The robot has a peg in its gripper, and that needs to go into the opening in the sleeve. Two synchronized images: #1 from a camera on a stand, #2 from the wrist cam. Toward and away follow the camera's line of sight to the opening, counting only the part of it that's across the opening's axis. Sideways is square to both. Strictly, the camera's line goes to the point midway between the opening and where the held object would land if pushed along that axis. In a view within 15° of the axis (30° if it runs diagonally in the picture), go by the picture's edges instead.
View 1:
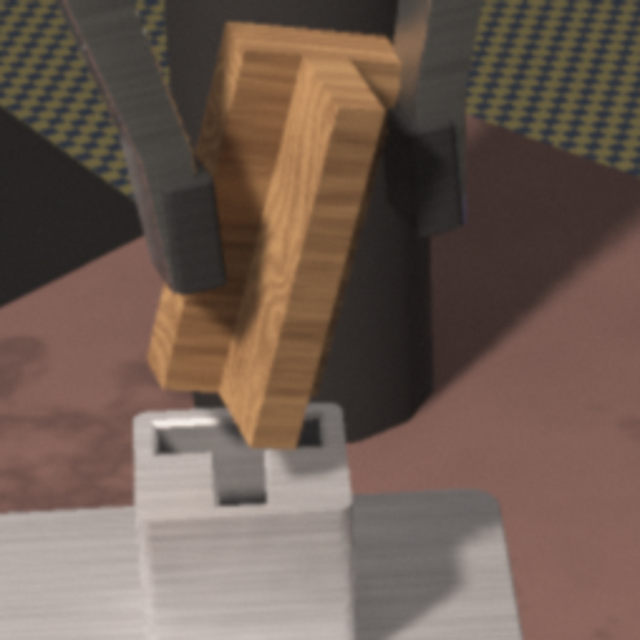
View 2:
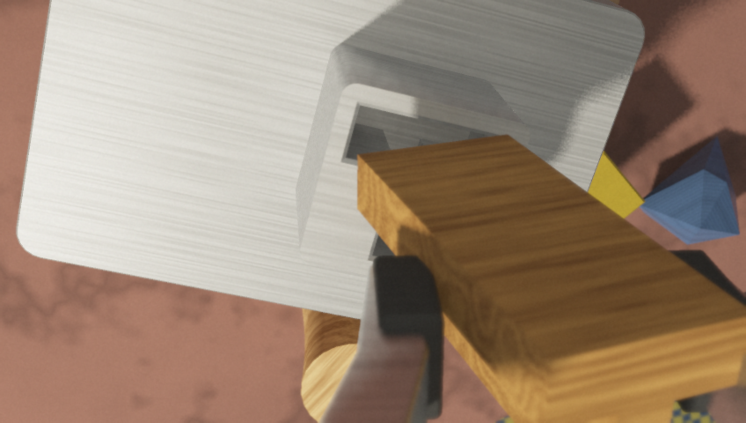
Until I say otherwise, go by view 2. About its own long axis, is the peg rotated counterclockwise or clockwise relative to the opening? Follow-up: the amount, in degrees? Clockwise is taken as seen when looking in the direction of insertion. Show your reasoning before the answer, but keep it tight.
Across its leading end, its midline runs from (357, 229) to (501, 206)
Matched to the opening, that would run from (359, 209) to (498, 225)
So it's rolled about 15° counterclockwise
So: 15° counterclockwise

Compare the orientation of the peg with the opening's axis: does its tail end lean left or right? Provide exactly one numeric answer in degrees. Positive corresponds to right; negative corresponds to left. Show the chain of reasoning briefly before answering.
Leading end at (431, 217)
50 mm back along its center line: (625, 417)
If it were straight, that would be at (510, 410)
The difference has a component of 106.7 px right
At about 9.78 px/mm, that's 106.7 / 9.78 = 10.9 mm
Its tail end leans asin(10.9 / 50) = 13° that way, so its leading end points left
So: +13

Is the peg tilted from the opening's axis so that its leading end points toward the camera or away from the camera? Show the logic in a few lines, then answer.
Leading end at (431, 217)
50 mm back along its center line: (625, 417)
If it were straight, that would be at (510, 410)
The difference has a component of 59.5 px away from the camera
At about 7.92 px/mm, that's 59.5 / 7.92 = 7.5 mm
Its tail end leans asin(7.5 / 50) = 9° that way, so its leading end points toward the camera
So: toward

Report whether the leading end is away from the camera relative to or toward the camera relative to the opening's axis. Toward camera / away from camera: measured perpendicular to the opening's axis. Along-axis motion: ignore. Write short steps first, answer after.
View 2: leading end at (431, 217), opening at (413, 194)
View 1: leading end at (247, 405), opening at (240, 460)
Let g be the gap along the axis, d the offset away from view 2's camera, and s the offset to the right in view 2
s ≈ 1.2 mm
In view 2 it looks 4.2 mm out along the axis: 0.39 g + 0.92 d - 0.01 s = 4.2
In view 1 it looks 7.7 mm out along the axis: 0.86 g - 0.4 d + 0.3 s = 7.7
Solving: g = 8.9 mm, d = 0.8 mm
So: away
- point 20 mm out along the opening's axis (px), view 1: (233, 337)
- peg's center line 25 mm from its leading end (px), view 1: (287, 250)
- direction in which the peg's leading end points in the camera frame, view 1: [-0.25, 0.81, 0.53]
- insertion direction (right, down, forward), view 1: [0.01, 0.82, 0.57]
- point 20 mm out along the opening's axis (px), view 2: (434, 247)
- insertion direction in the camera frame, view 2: [-0.10, -0.38, 0.92]
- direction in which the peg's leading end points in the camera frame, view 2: [-0.36, -0.41, 0.84]
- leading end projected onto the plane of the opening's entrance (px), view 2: (422, 196)
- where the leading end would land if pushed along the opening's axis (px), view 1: (250, 459)
